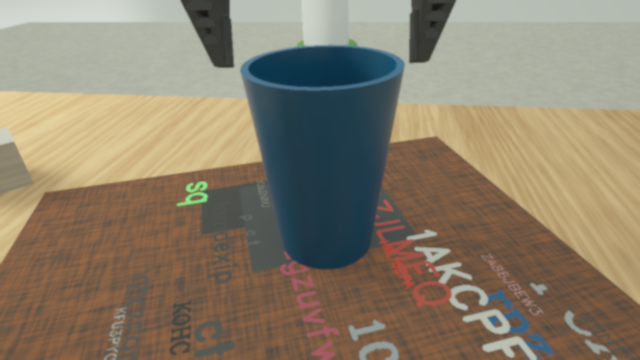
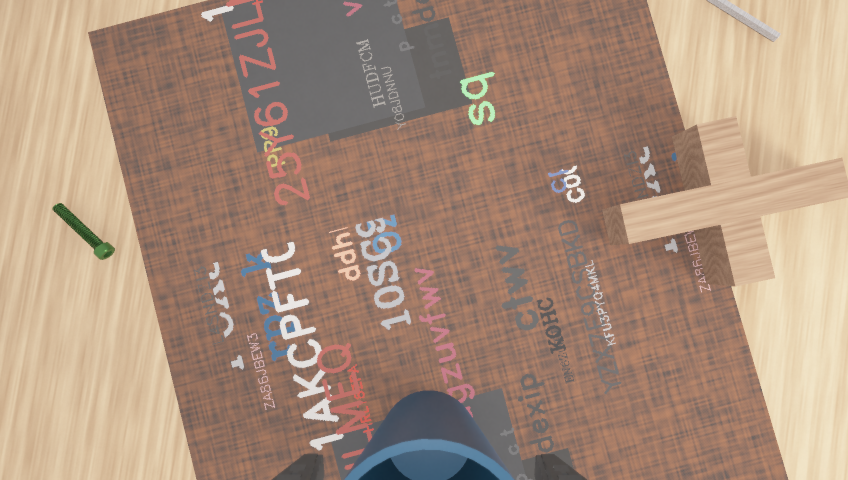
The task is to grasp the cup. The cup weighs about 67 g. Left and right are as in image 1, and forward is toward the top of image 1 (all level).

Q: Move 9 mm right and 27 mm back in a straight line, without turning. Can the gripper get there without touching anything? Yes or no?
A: Yes
